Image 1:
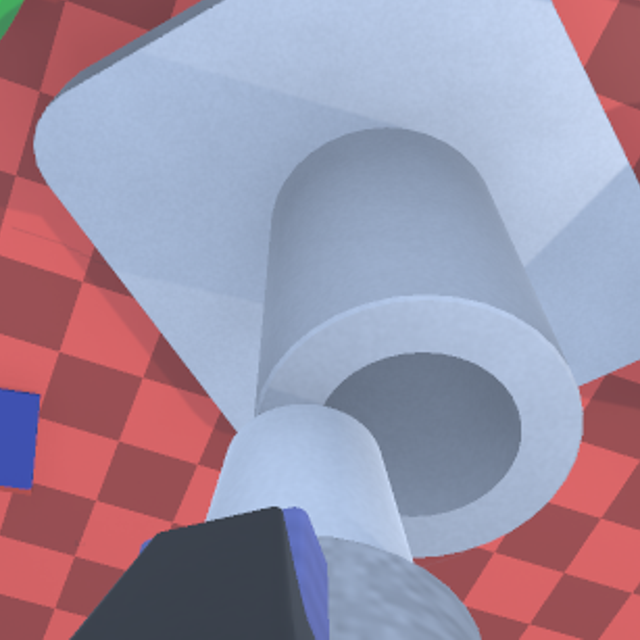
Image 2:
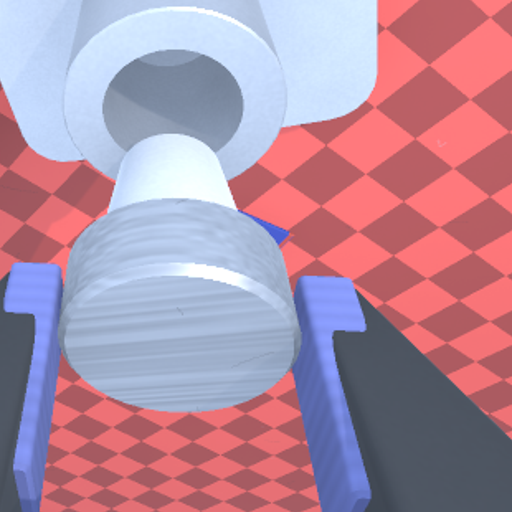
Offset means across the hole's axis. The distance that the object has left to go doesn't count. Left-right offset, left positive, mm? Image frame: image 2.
0.8 mm
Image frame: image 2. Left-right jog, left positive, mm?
-0.8 mm
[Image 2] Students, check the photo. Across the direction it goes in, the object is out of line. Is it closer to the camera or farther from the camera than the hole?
Farther
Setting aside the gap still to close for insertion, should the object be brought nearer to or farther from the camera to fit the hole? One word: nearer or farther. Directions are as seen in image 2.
nearer
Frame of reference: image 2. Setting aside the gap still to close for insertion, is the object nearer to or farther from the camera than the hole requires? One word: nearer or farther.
farther
